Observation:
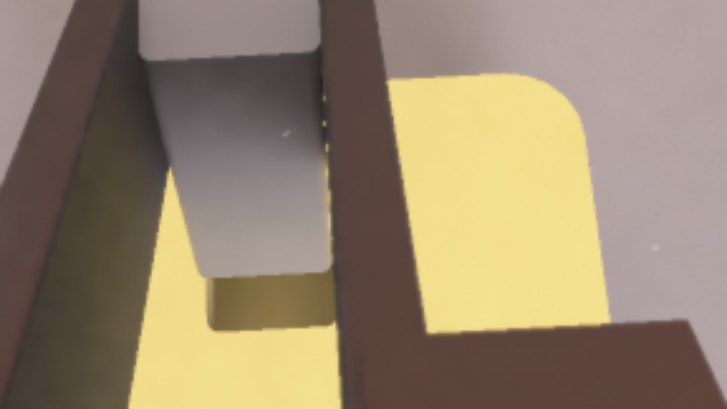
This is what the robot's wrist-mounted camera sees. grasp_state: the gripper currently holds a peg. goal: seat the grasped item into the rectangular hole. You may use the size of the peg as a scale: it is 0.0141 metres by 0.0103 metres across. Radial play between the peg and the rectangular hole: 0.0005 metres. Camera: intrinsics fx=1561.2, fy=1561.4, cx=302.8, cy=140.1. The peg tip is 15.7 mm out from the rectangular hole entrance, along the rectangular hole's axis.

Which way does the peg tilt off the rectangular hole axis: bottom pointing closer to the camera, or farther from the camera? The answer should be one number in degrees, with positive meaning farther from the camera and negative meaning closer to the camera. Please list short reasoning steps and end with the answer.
If it were straight, the peg would be seen about 23° from end-on
It's seen about 23° from end-on
Its top leans 23 - 23 = 0°
Final answer: 0
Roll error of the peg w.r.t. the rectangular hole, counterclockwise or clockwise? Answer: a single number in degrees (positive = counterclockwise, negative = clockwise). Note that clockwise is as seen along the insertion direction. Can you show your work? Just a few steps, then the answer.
Across its bottom, its midline runs from (196, 233) to (329, 226)
Matched to the rectangular hole, that would run from (196, 233) to (329, 226)
So it's rolled about 0°
Final answer: 0
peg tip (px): (262, 229)
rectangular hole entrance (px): (271, 282)
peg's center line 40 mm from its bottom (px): (234, 41)
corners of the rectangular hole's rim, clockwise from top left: (205, 240), (334, 233), (339, 325), (206, 333)
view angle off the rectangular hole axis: 21 degrees
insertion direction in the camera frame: [0.04, 0.44, 0.90]
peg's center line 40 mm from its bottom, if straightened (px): (233, 42)
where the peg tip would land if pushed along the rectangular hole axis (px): (271, 282)
